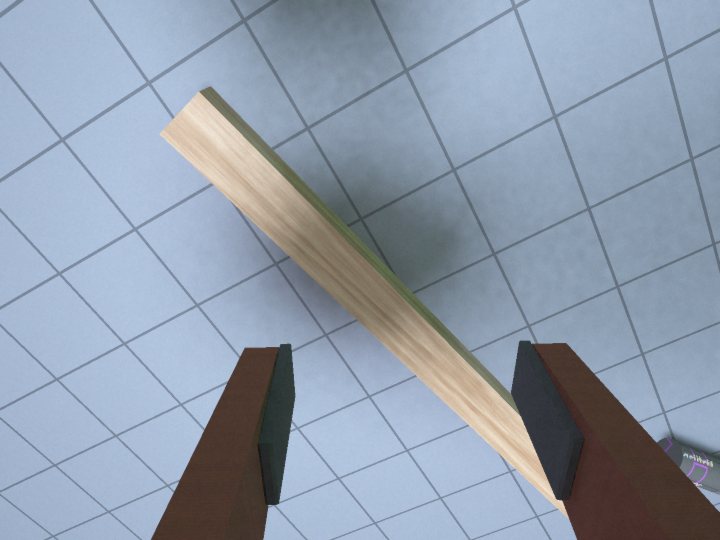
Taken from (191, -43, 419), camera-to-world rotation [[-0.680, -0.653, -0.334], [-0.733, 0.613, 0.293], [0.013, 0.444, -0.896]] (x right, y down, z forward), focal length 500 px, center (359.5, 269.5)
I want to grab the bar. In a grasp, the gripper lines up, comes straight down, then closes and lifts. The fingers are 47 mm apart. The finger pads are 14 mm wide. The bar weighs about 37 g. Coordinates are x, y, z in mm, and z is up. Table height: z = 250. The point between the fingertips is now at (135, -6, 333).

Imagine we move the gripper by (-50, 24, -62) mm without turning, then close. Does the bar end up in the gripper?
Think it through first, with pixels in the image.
Open fingertips: (362, 380) and (488, 378)
Their height above the table: 21 mm
Way in: clear.
Between the pads: nothing. They close 7 mm short of it.
Answer: No

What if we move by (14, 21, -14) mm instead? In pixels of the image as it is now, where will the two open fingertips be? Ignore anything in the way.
(196, 345) and (391, 343)

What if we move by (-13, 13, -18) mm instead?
(303, 384) and (483, 381)
